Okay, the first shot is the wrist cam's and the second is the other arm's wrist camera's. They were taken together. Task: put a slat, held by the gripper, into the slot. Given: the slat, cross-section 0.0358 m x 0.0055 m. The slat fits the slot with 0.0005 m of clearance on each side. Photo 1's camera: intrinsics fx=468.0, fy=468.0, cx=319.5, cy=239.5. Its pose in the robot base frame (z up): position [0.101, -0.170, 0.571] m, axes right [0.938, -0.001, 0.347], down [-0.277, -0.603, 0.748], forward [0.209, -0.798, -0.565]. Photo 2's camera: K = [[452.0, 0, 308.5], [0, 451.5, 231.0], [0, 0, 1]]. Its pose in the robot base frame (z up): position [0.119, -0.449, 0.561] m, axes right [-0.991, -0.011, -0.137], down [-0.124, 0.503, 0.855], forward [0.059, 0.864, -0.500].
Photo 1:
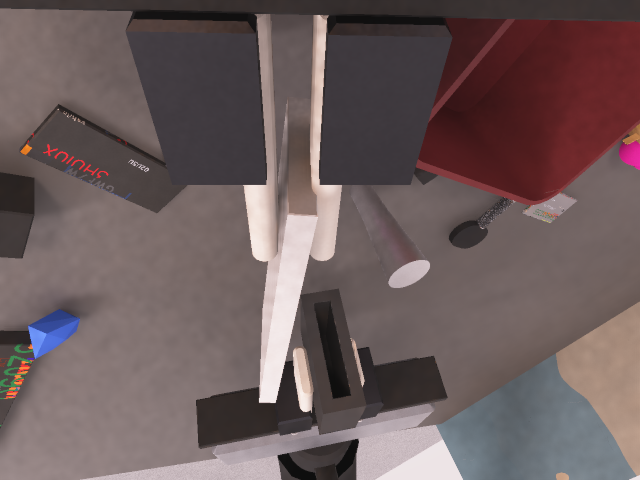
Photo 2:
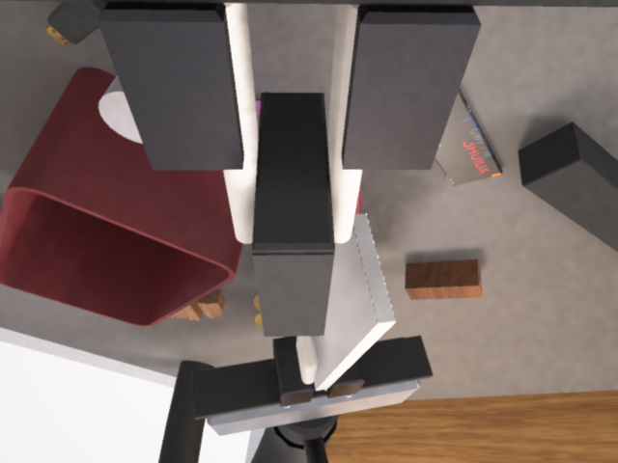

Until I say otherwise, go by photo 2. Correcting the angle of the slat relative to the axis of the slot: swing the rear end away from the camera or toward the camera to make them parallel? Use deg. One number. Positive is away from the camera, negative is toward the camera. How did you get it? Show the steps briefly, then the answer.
Tip at (371, 264)
50 mm back along its center line: (334, 320)
If it were straight, that would be at (353, 332)
The difference has a component of 8.6 px away from the camera
At about 2.39 px/mm, that's 8.6 / 2.39 = 3.6 mm
Its rear end leans asin(3.6 / 50) = 4° that way, so its tip points toward the camera
=> -4

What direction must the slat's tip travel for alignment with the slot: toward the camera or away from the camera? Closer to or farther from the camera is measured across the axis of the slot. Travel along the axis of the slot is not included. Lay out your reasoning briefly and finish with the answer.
Photo 2: tip at (371, 264), slot at (293, 260)
Photo 1: tip at (268, 353), slot at (331, 346)
Let g be the gap along the axis, d the offset away from photo 2's camera, and s the offset to the right in photo 2
s ≈ 22.7 mm
In photo 2 it looks 1.4 mm out along the axis: 0.53 g - 0.84 d + 0.14 s = 1.4
In photo 1 it looks -5.9 mm out along the axis: 0.33 g + 0.82 d - 0.47 s = -5.9
Solving: g = 3.6 mm, d = 4.4 mm
=> Toward

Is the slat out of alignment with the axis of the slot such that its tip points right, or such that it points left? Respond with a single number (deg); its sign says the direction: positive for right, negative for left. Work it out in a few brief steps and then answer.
Tip at (371, 264)
50 mm back along its center line: (334, 320)
If it were straight, that would be at (353, 332)
The difference has a component of 20.3 px left
At about 2.58 px/mm, that's 20.3 / 2.58 = 7.9 mm
Its rear end leans asin(7.9 / 50) = 9° that way, so its tip points right
=> 9

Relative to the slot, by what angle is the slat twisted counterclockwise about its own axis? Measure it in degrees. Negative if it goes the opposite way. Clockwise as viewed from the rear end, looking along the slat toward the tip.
-9
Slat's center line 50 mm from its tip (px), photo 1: (281, 274)
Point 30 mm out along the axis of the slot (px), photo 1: (336, 314)
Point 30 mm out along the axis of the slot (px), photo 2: (294, 307)
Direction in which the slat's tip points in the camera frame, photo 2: [0.17, -0.50, -0.85]
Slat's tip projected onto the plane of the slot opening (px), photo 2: (373, 258)
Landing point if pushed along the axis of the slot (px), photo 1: (269, 356)

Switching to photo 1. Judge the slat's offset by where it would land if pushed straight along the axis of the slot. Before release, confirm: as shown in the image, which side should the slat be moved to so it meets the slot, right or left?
Right

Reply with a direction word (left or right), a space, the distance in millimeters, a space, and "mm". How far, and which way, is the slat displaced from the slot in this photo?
left 22.9 mm
